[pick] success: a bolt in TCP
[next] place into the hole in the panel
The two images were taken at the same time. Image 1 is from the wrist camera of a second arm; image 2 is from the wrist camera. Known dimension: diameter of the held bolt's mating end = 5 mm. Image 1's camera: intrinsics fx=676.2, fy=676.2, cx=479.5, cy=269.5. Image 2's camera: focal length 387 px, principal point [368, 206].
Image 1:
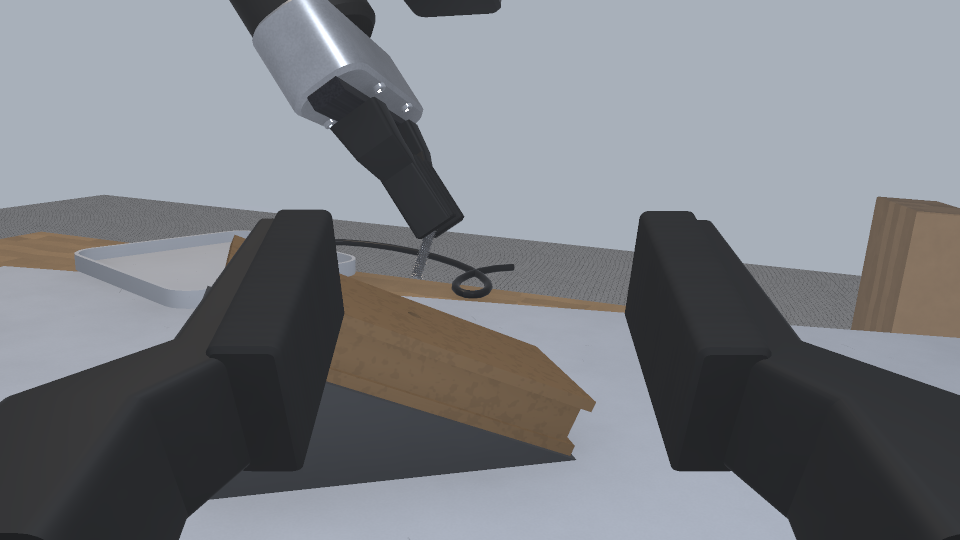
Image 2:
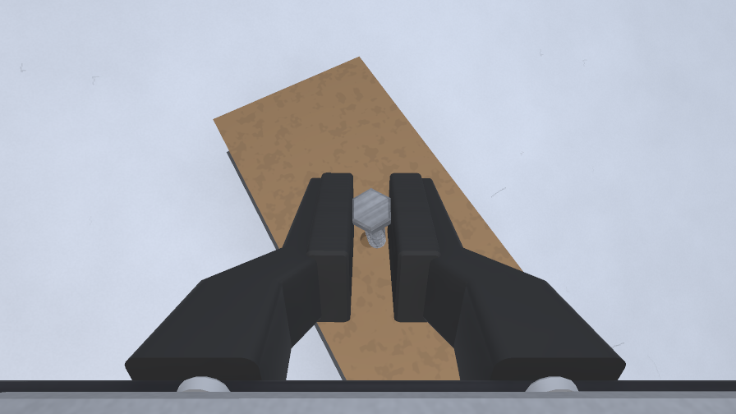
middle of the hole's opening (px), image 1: [414, 315]
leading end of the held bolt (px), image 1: [415, 277]
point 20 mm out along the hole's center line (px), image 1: [435, 267]
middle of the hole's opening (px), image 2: [369, 239]
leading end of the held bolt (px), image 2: [376, 239]
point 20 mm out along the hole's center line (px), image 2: [370, 213]
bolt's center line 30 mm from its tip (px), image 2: [371, 208]
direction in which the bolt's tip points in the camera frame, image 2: [0.06, 0.29, 0.96]
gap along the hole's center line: 14 mm
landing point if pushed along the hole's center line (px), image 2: [375, 254]
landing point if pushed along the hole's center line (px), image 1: [401, 309]

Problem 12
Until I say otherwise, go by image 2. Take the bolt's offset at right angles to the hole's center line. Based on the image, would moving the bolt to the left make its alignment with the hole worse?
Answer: No

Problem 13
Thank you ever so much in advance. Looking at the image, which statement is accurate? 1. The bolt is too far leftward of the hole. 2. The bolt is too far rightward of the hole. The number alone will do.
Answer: 2

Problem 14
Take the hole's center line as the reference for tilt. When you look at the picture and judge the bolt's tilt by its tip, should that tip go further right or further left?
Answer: The tip should go further left.

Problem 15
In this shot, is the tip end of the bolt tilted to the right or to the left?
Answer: It's tilted to the right.

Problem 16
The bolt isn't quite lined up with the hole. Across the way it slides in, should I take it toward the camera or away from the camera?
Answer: away

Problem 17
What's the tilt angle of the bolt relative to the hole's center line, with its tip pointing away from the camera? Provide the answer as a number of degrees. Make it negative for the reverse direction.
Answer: 7.9
